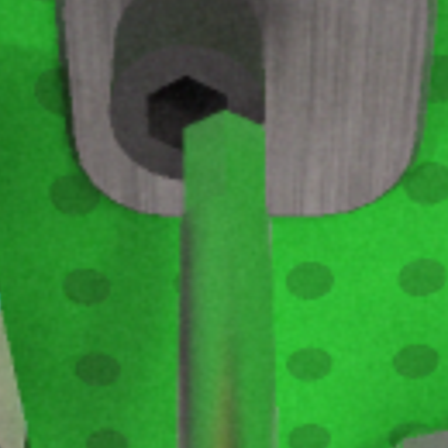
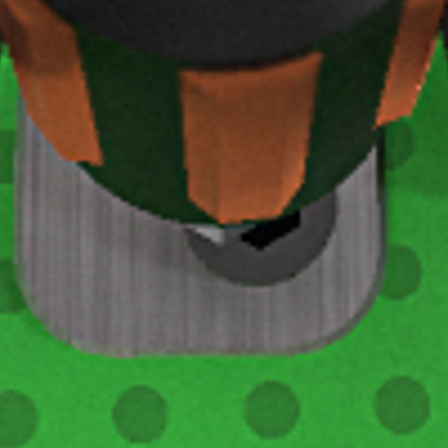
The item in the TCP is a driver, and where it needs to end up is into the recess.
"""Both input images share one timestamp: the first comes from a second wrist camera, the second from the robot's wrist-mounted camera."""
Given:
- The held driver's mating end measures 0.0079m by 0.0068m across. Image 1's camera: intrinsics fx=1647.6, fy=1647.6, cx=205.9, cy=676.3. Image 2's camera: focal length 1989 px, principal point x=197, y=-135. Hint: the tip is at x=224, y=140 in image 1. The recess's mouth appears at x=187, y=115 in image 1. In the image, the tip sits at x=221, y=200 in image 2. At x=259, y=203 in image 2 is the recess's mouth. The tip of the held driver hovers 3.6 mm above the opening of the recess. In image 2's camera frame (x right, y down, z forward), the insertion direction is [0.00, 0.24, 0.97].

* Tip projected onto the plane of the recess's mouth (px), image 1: x=224, y=115
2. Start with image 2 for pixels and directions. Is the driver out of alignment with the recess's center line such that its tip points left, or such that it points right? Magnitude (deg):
Right, 1 degree
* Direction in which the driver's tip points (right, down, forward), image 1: [0.00, -0.89, 0.45]
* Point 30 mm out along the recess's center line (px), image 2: x=269, y=174
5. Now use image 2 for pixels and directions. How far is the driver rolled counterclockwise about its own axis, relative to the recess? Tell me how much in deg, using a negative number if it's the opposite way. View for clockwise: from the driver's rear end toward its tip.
0
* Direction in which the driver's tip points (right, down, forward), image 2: [0.01, 0.39, 0.92]
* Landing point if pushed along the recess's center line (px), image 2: x=221, y=203
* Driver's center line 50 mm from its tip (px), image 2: x=219, y=10
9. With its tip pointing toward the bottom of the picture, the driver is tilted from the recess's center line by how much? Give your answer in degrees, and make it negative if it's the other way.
10
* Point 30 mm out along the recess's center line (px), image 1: x=180, y=348
